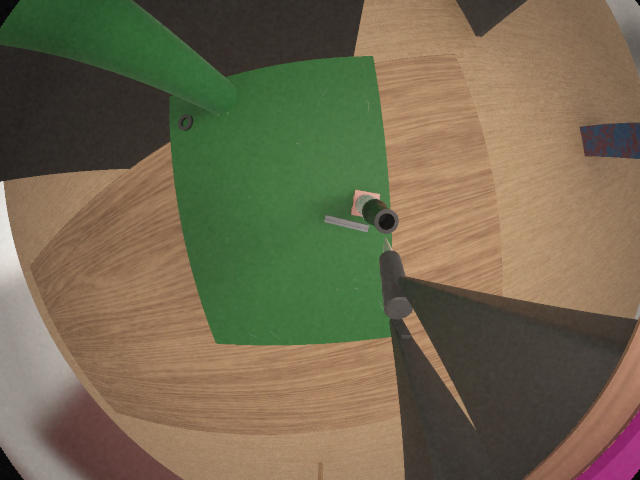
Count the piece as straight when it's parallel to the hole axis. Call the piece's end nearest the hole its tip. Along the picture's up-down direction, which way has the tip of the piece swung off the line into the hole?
Upward
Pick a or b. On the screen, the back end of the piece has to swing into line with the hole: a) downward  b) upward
b
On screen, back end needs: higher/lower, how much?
Higher, 10°
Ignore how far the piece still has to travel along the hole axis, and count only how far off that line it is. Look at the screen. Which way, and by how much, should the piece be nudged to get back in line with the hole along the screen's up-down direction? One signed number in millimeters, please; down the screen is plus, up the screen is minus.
-12.8 mm
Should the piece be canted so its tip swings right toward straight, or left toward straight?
Left
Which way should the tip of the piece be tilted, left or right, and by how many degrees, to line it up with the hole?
Left, 6 degrees
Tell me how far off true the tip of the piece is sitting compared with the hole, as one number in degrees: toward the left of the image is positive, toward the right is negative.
-6°
